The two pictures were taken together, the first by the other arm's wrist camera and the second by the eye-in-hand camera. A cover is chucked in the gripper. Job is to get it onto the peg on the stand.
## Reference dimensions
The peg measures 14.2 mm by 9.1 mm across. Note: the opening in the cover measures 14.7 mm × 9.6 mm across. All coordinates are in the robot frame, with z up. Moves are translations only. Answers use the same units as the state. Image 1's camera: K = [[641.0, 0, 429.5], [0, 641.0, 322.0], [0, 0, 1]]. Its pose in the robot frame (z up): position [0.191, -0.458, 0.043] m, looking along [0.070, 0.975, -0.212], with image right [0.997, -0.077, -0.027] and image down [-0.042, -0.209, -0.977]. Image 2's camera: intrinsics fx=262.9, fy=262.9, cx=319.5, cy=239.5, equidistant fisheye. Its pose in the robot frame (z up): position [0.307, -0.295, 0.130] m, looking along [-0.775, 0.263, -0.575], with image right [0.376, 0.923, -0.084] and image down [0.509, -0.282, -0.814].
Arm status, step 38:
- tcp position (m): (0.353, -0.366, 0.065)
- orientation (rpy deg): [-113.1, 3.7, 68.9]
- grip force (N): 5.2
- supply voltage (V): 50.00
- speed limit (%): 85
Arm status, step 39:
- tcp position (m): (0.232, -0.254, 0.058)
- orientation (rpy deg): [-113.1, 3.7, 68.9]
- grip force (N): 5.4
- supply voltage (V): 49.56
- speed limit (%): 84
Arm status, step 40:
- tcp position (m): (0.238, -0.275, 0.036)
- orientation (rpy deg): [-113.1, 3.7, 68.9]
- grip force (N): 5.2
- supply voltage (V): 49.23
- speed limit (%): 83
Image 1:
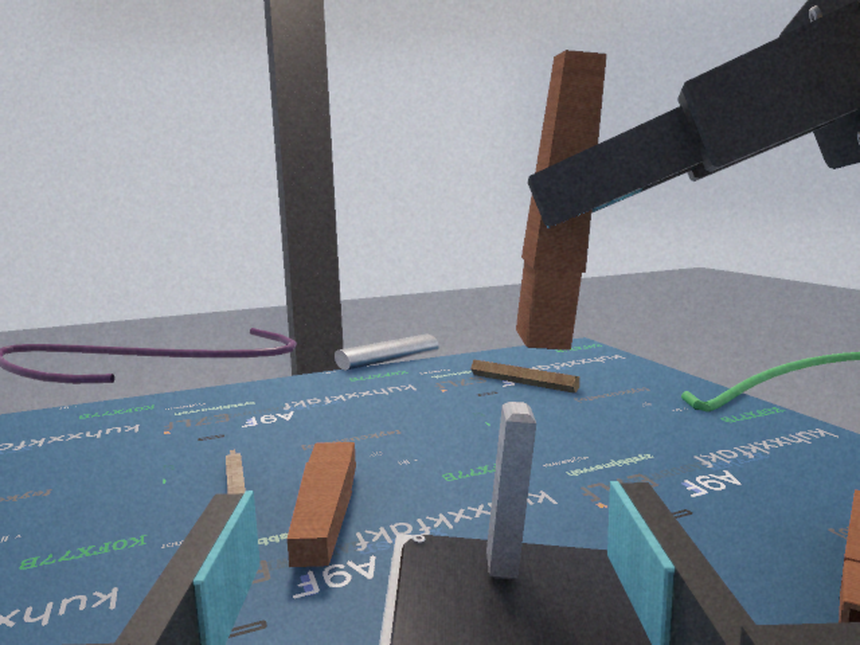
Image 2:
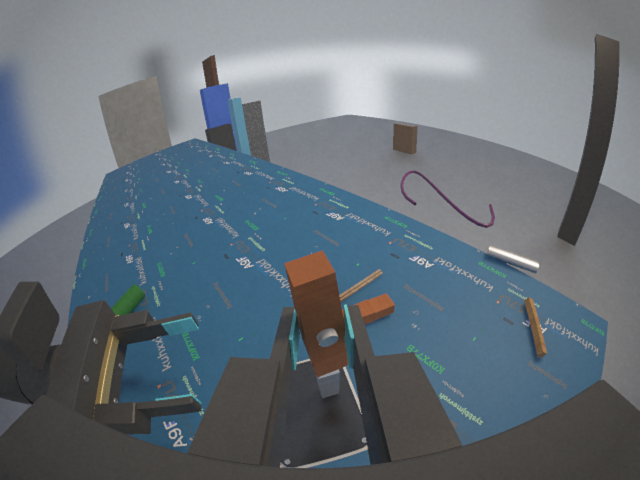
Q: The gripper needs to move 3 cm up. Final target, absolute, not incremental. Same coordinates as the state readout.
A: (0.238, -0.275, 0.066)
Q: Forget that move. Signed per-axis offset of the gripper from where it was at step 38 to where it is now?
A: (-0.115, 0.091, -0.029)
